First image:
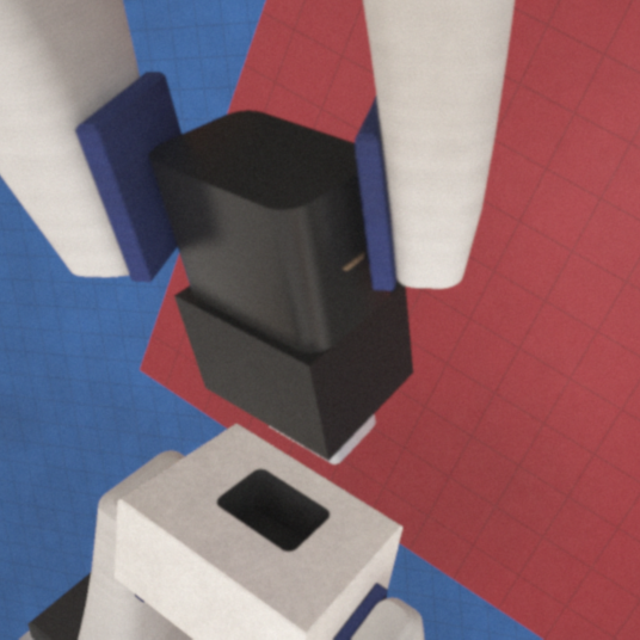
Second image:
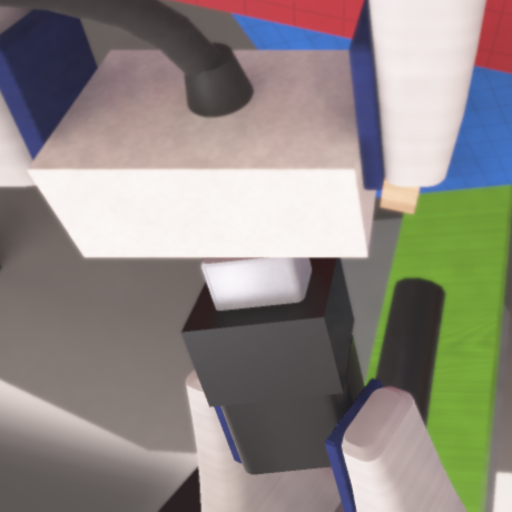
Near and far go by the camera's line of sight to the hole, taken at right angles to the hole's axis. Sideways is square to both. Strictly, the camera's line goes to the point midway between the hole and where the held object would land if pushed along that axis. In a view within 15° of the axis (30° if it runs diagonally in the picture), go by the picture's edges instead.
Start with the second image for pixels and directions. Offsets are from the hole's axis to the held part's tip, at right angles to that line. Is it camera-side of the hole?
No.
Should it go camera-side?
Yes.
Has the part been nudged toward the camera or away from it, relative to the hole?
Away from it
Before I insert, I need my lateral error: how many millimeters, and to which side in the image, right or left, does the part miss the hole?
2.3 mm, left
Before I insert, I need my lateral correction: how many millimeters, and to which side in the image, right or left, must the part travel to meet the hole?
2.3 mm, right
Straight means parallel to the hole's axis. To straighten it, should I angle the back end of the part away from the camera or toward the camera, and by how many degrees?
Away from the camera, 17 degrees
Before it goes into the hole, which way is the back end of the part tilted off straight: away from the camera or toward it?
The back end is tilted 17° toward the camera.
